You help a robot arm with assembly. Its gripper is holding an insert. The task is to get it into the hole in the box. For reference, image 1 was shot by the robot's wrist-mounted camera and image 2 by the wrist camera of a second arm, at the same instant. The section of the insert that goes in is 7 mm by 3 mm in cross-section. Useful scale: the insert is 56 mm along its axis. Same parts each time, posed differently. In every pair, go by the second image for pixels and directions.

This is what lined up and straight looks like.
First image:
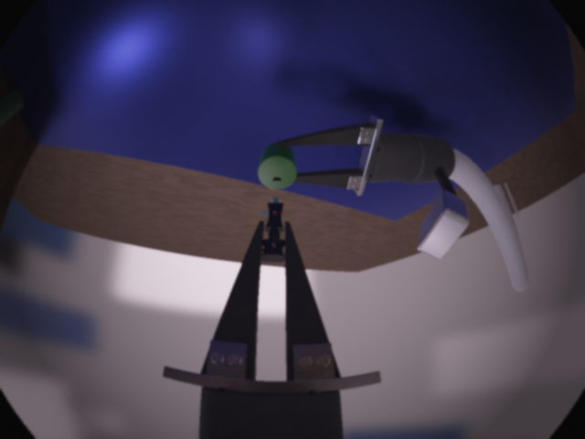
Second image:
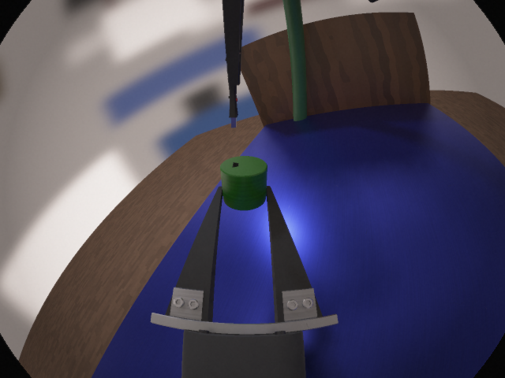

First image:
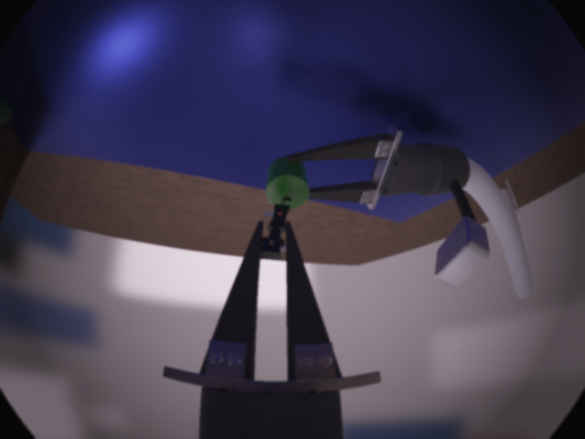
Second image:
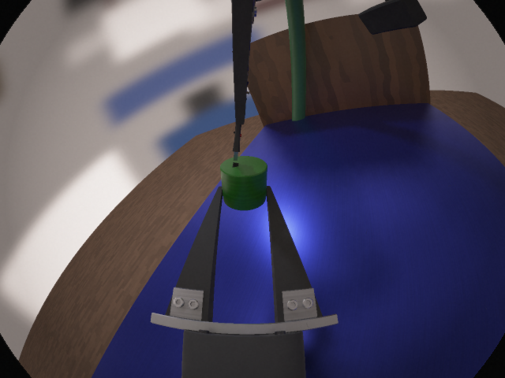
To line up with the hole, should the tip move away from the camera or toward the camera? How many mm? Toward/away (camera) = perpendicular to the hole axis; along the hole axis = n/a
toward, 2.8 mm

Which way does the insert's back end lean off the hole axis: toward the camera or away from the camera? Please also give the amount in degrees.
away, 8°
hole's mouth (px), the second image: (235, 164)

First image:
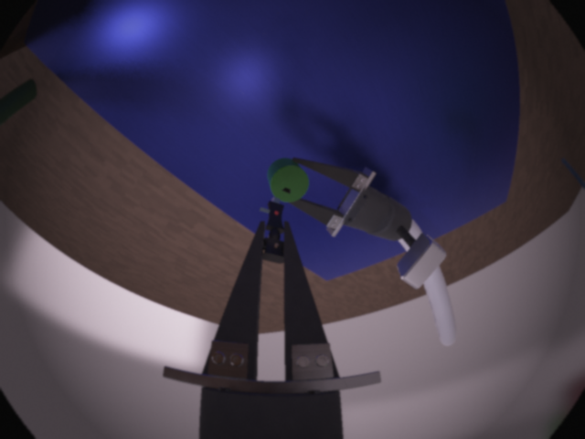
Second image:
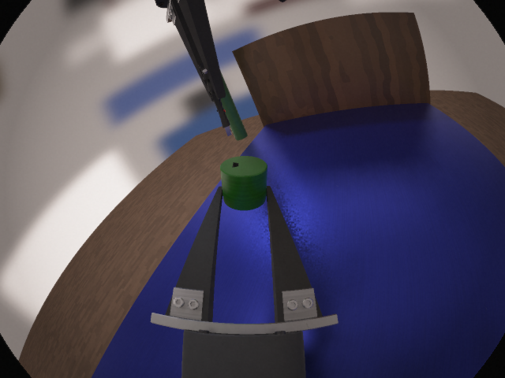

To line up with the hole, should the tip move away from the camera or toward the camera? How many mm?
toward, 11.8 mm

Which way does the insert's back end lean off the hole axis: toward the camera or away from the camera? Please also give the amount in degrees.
away, 4°
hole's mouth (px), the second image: (235, 164)
